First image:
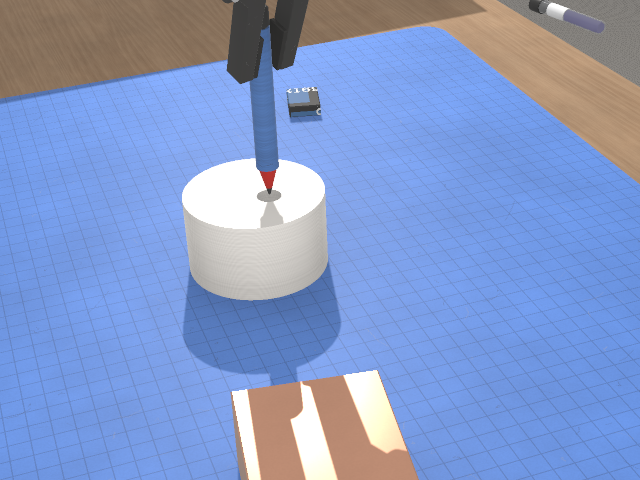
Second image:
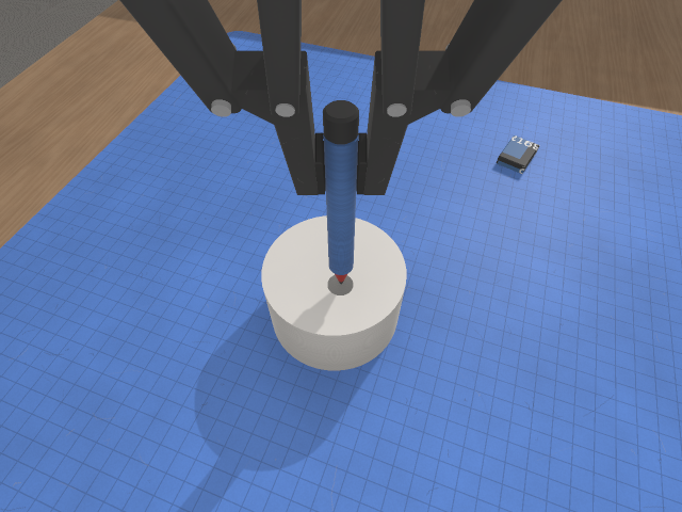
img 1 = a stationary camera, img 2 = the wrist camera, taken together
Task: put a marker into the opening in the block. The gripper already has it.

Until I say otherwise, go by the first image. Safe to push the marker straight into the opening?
Yes. It's lined up and straight, so slide it straight in.
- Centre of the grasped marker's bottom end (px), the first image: x=269, y=193
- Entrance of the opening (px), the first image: x=269, y=195
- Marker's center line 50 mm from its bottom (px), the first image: x=262, y=101
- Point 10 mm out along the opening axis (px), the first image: x=267, y=178
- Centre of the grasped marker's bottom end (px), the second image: x=341, y=283
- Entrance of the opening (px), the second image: x=340, y=284
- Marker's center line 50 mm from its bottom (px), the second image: x=341, y=213
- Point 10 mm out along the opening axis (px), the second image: x=340, y=272
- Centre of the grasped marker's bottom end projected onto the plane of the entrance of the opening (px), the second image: x=341, y=284
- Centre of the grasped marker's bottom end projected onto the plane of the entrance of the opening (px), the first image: x=269, y=195
